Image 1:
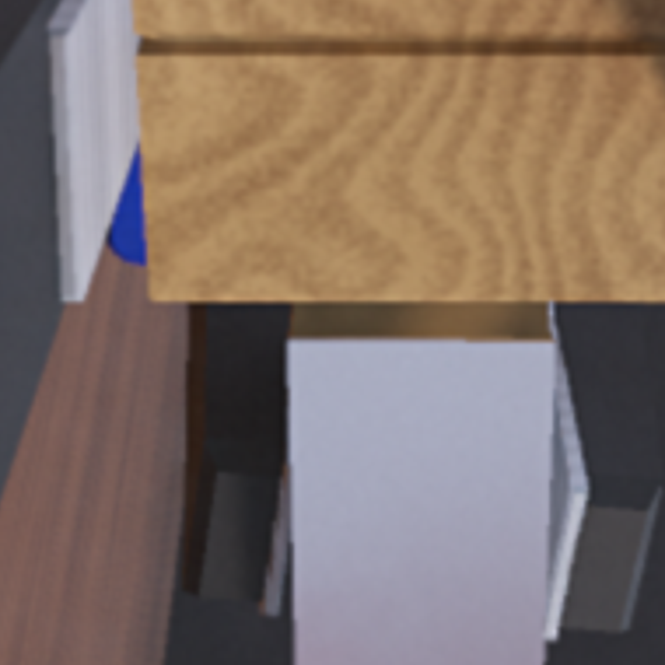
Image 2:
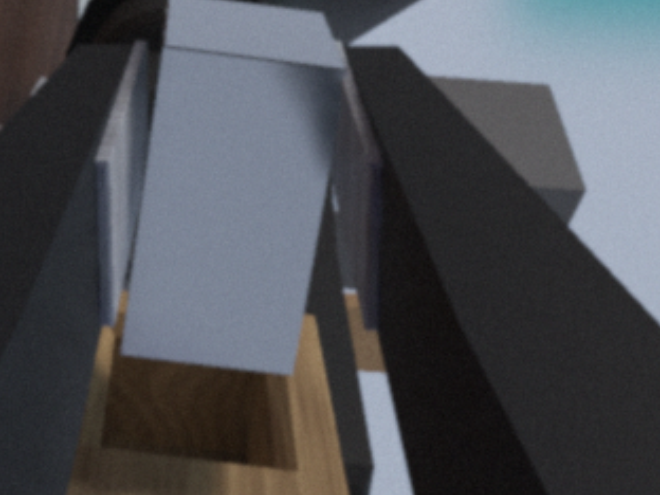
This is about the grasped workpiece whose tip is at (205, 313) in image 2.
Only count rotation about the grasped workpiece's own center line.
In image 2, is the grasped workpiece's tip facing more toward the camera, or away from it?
Away

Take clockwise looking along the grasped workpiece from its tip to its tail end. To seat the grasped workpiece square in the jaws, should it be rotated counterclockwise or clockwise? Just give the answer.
Counterclockwise
